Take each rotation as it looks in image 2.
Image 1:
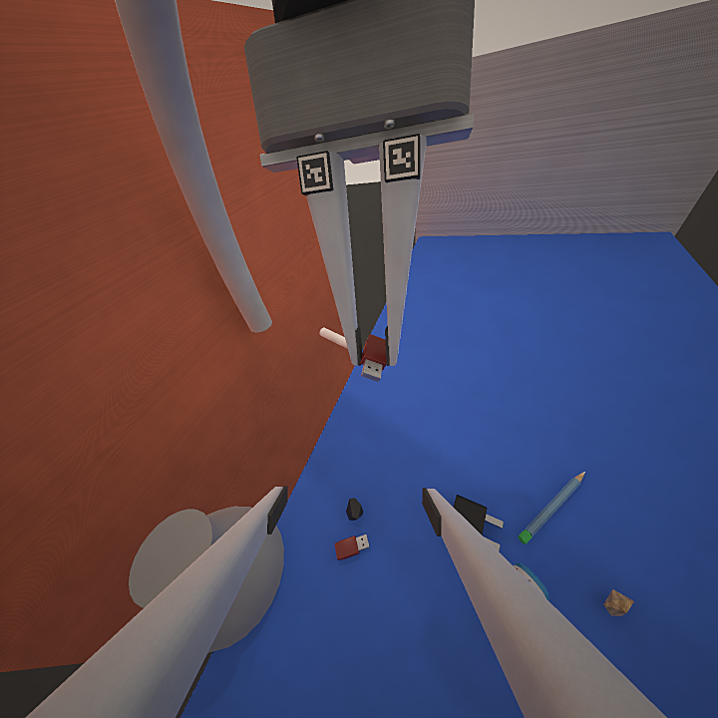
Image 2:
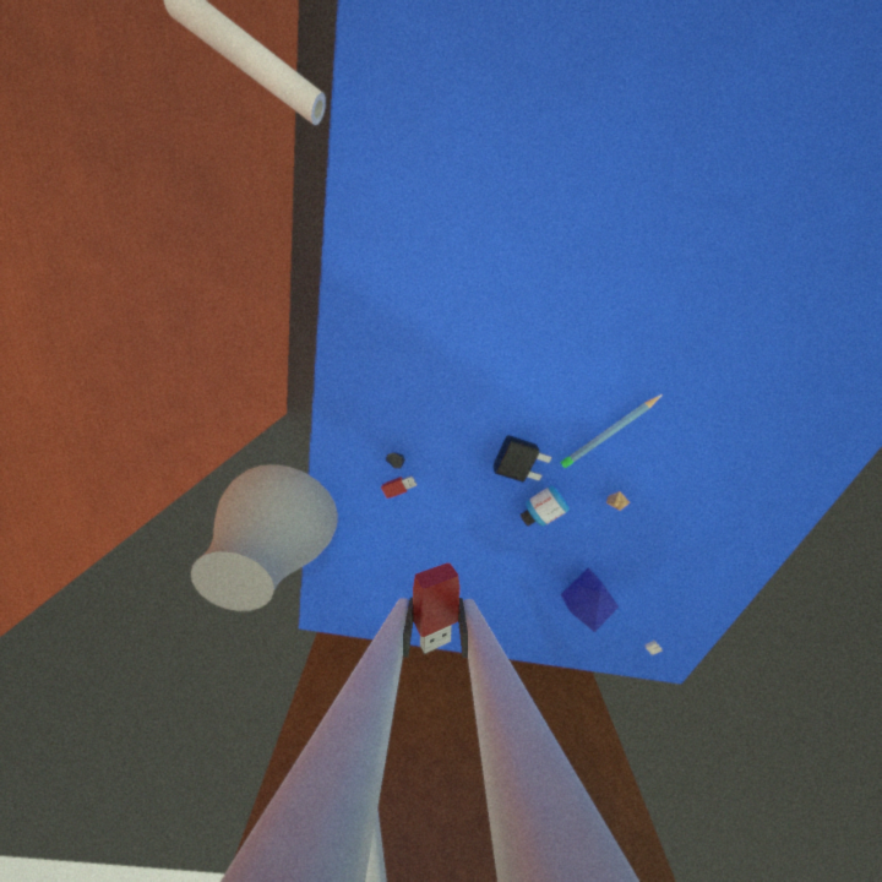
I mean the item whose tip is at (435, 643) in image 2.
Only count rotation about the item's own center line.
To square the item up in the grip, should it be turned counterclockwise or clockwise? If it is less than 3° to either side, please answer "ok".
Clockwise
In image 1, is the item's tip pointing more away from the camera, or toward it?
Toward
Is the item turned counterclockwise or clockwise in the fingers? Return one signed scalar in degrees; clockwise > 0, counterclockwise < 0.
-27
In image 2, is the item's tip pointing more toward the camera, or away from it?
Away
